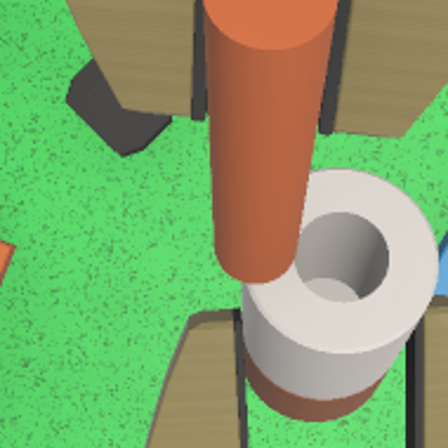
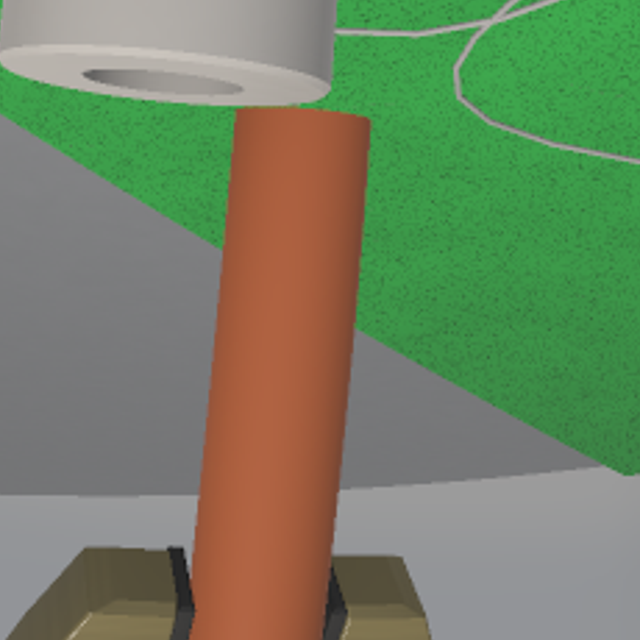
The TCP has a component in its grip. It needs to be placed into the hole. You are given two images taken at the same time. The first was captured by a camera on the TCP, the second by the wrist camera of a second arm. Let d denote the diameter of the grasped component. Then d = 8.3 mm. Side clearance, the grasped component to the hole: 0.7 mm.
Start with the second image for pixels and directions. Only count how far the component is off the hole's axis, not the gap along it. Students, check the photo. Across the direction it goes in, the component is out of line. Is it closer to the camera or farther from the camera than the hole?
Farther
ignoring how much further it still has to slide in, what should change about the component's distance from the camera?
make it closer
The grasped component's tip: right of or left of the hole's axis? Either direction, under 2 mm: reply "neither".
right
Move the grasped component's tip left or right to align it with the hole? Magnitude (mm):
9 mm left
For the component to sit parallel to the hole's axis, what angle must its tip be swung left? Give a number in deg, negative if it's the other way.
0.0
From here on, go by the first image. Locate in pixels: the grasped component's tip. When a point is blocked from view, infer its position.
(255, 244)
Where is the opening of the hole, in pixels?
(341, 256)
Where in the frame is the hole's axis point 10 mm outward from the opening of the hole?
(352, 220)
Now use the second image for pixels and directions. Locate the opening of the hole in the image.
(162, 82)
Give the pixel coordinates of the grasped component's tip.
(303, 116)
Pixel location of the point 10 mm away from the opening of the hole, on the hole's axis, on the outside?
(146, 249)
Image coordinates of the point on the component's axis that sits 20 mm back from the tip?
(273, 442)
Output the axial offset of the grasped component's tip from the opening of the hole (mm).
1
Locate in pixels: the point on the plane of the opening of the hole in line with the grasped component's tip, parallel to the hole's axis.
(304, 98)
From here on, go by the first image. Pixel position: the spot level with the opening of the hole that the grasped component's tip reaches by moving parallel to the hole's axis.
(255, 248)
